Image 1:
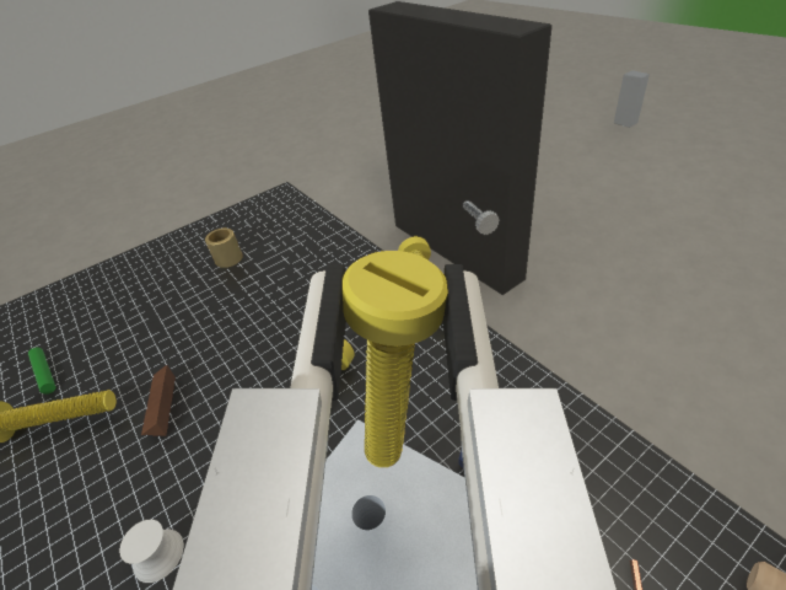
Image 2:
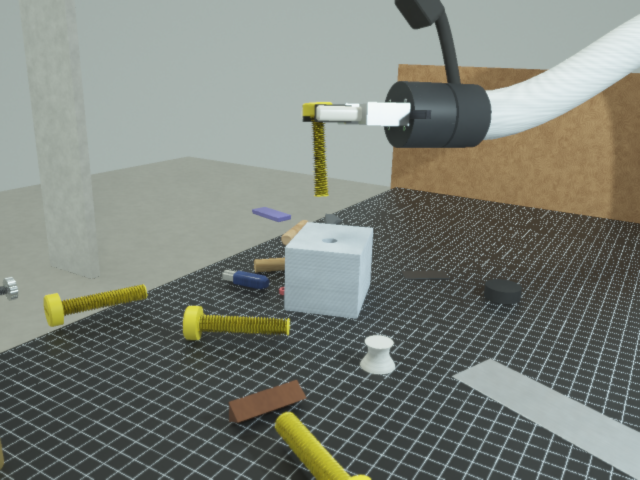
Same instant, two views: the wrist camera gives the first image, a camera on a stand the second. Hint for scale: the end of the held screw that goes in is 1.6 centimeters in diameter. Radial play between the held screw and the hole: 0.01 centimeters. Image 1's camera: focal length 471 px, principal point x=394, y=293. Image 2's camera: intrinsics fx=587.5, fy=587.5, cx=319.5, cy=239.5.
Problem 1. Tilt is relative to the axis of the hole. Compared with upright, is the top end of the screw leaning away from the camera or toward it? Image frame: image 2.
away
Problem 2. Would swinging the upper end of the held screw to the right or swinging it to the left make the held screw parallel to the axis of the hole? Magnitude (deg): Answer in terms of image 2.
Right, 4°
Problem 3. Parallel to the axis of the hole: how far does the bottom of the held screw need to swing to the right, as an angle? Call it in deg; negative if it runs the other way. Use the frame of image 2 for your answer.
-4
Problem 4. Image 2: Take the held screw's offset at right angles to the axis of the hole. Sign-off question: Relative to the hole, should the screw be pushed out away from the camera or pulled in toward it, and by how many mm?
In toward the camera, 9.3 mm
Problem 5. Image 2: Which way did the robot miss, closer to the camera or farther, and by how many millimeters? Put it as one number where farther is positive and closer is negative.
+9.3 mm
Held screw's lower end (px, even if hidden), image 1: x=383, y=451
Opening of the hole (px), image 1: x=368, y=512
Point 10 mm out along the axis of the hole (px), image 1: x=365, y=502
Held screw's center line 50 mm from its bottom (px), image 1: x=388, y=374
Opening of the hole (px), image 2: x=329, y=240
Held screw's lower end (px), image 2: x=321, y=196
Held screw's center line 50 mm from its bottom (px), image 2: x=319, y=146
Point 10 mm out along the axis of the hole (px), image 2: x=330, y=231
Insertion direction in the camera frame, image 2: [-0.03, 0.95, 0.31]
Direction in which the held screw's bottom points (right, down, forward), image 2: [0.05, 0.99, 0.16]
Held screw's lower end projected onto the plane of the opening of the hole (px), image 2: x=320, y=237
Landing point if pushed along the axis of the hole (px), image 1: x=394, y=499
